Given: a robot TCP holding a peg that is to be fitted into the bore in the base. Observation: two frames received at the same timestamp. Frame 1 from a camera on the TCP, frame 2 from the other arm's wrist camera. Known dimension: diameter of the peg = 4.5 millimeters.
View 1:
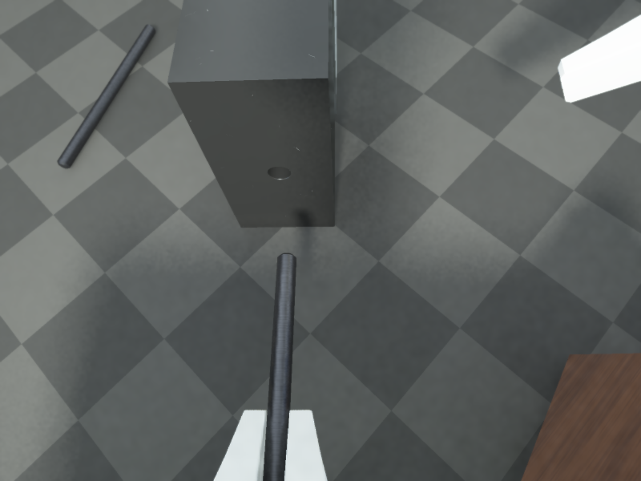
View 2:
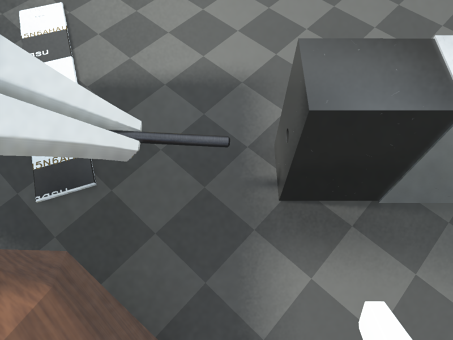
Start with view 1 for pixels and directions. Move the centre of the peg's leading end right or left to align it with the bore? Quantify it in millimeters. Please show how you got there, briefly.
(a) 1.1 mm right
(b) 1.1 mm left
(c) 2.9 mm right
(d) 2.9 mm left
Tip at (287, 255), bore at (279, 173)
Gap along the axis ≈ 22.9 mm
Pushed straight in, it lands at (290, 172)
Its miss has a component of 11.5 px right
Scale that way ≈ 3.9 px/mm
Offset = 11.5 / 3.9 = 2.9 mm
So: d

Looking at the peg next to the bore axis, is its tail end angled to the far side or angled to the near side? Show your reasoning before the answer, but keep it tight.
If it were straight, the peg would be seen about 69° from end-on
It's seen about 63° from end-on
Its tail end leans 69 - 63 = 6° to the near side, so its tip points to the far side
So: near side
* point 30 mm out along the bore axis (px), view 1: (272, 284)
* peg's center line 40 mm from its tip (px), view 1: (277, 441)
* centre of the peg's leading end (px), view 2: (229, 141)
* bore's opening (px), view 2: (287, 135)
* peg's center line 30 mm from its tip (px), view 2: (151, 137)
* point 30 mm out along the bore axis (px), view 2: (211, 135)
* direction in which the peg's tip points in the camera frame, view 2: [0.99, 0.04, 0.09]
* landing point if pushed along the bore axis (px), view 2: (288, 141)

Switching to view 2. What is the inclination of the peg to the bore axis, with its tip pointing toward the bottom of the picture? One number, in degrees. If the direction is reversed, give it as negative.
3
